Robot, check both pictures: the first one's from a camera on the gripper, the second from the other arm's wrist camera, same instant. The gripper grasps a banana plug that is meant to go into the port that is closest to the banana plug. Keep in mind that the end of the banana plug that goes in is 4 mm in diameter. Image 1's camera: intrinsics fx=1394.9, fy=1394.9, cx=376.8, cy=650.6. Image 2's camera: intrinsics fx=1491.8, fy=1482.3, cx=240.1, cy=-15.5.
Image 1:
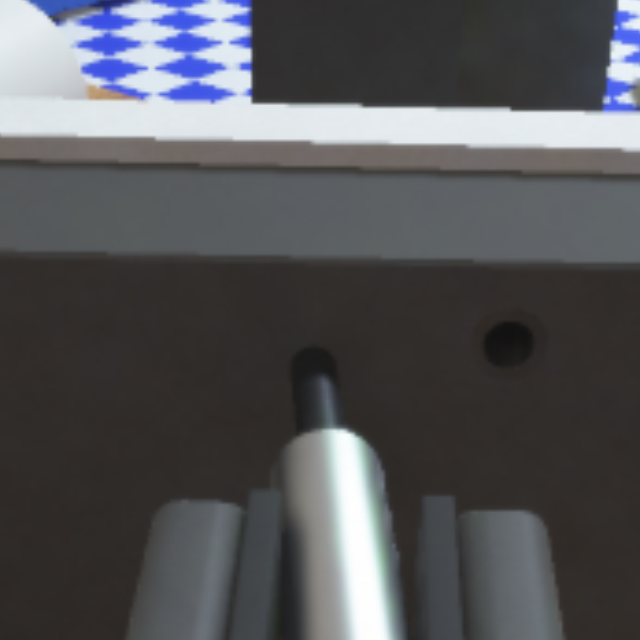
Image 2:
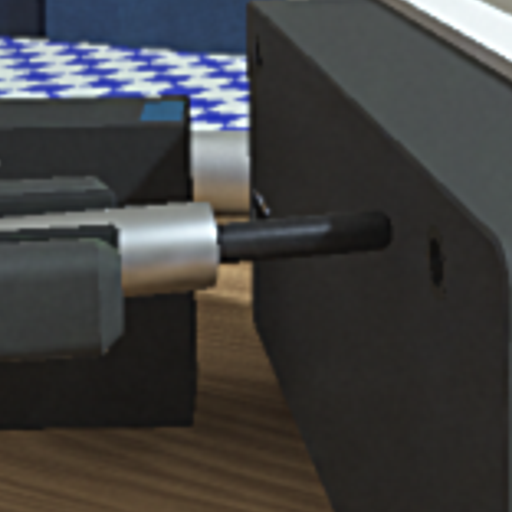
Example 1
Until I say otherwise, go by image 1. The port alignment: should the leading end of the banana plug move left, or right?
right
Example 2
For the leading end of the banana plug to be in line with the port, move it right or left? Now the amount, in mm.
right, 16.8 mm
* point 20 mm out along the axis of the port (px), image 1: (535, 470)
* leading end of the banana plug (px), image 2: (387, 229)
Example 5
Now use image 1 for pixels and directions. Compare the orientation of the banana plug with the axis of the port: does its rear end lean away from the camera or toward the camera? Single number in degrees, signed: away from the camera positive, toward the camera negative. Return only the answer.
0
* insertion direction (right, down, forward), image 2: [0.99, -0.04, 0.14]
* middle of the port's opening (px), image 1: (508, 344)
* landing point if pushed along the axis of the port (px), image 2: (390, 229)
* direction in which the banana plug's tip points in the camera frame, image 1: [-0.09, -0.64, 0.77]
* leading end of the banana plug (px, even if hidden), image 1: (312, 364)
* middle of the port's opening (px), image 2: (436, 263)
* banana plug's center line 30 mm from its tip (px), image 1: (338, 571)
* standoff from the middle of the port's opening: 0.2 mm
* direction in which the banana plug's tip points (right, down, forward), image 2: [0.98, -0.05, 0.21]
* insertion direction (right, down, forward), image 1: [-0.03, -0.64, 0.77]
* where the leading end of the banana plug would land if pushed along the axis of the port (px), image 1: (312, 362)
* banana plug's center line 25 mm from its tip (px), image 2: (137, 251)
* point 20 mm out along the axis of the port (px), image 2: (210, 278)
